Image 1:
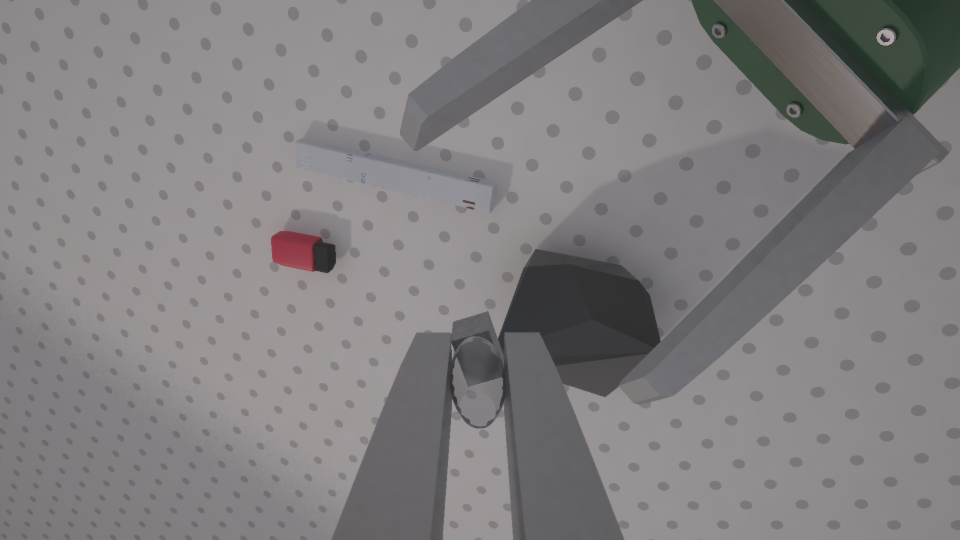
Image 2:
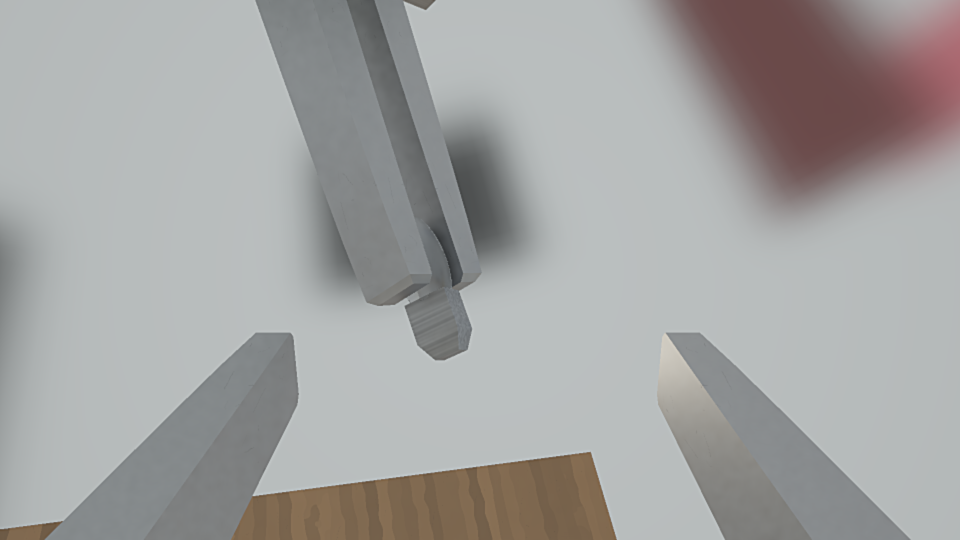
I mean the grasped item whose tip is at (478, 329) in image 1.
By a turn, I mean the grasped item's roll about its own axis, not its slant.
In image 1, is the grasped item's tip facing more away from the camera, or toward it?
Away
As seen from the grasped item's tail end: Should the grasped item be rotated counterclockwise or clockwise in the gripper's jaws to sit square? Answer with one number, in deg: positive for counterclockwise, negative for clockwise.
-18
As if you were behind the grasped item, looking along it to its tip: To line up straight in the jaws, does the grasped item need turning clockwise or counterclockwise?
Clockwise
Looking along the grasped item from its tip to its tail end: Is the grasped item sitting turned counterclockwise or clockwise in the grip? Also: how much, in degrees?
18° clockwise
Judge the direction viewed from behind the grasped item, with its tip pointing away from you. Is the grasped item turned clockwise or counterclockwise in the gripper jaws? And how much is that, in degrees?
18° counterclockwise
